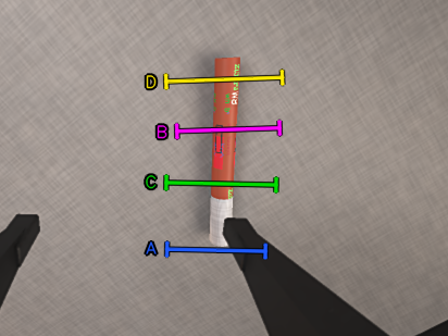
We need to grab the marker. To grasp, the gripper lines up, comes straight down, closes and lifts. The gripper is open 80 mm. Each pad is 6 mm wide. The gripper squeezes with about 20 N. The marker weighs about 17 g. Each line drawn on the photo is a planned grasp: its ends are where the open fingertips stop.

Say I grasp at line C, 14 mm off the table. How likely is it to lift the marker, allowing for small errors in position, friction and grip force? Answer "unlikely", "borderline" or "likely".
unlikely
